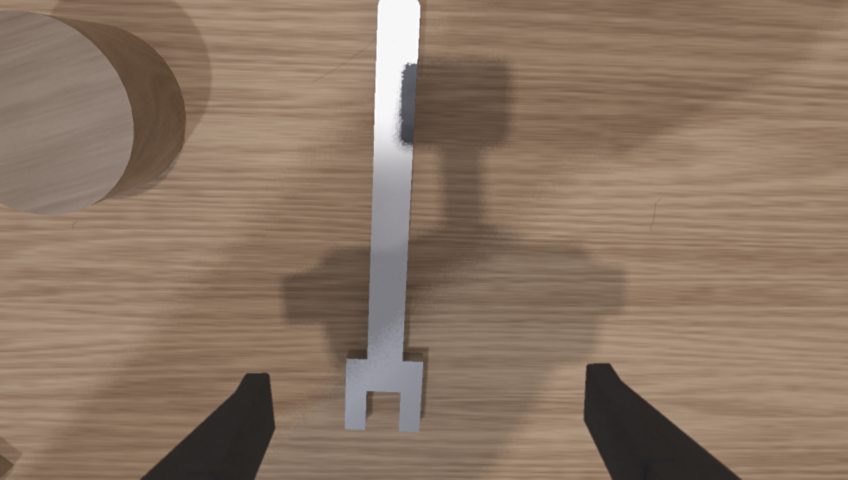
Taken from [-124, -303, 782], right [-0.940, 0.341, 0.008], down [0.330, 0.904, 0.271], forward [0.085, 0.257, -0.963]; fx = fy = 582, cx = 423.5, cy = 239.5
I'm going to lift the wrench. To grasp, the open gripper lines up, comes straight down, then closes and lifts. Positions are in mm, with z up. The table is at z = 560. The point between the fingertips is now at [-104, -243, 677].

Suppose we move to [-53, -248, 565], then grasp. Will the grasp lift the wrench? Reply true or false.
false

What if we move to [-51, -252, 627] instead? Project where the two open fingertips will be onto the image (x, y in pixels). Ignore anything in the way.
[132, 340] and [350, 333]

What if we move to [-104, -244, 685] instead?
[262, 422] and [595, 413]
